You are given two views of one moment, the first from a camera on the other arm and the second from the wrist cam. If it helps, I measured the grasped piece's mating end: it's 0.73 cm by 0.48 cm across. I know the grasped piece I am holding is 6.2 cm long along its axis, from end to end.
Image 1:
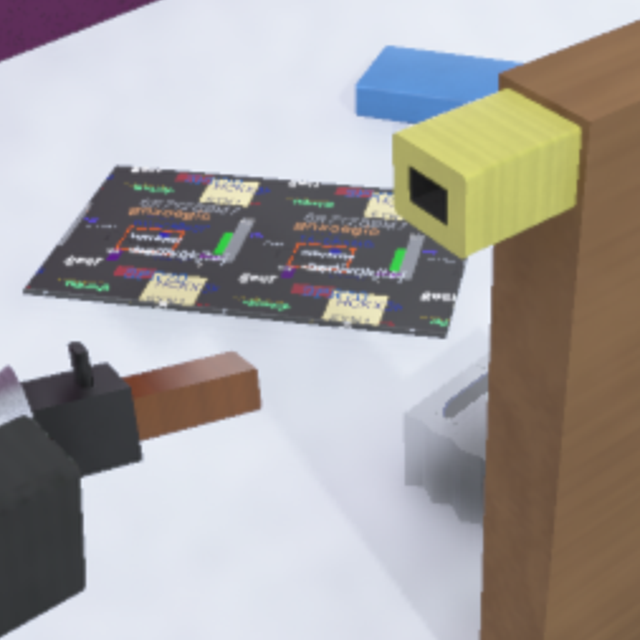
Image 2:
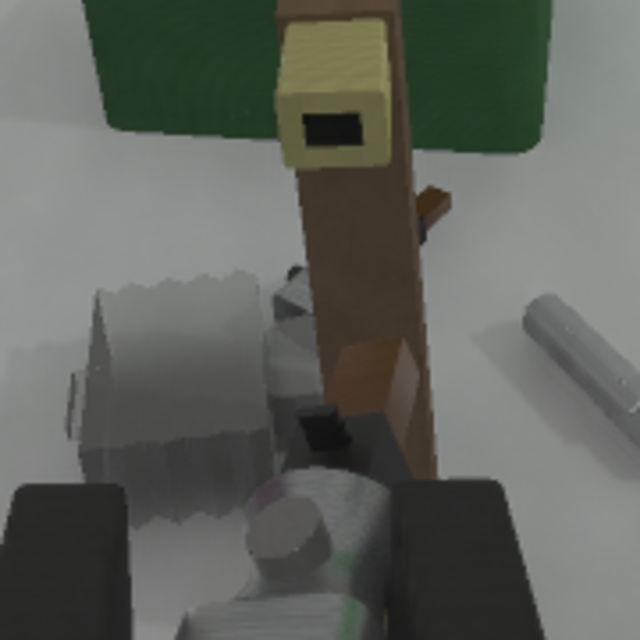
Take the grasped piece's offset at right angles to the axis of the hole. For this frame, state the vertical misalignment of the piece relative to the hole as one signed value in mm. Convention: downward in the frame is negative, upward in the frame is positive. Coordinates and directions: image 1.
-10.7 mm
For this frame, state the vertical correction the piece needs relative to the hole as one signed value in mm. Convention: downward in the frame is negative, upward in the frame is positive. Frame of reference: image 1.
+10.7 mm
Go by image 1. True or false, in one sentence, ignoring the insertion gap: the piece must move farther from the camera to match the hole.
False, it must not move farther from the camera.
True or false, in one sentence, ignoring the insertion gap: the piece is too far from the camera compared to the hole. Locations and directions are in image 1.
True, it is too far from the camera.
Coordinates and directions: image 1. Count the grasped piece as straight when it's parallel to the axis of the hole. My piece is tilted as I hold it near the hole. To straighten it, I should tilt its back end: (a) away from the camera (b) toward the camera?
b
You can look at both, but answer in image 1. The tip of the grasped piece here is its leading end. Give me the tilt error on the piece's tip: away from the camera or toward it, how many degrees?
Toward the camera, 3°
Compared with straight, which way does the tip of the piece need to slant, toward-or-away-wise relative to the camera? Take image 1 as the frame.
Away from the camera
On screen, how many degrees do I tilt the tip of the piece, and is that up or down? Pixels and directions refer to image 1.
11°, up
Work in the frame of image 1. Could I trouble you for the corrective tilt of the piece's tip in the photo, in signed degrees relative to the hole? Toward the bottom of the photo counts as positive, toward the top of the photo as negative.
-11°
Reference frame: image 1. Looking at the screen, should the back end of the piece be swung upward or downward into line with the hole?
downward
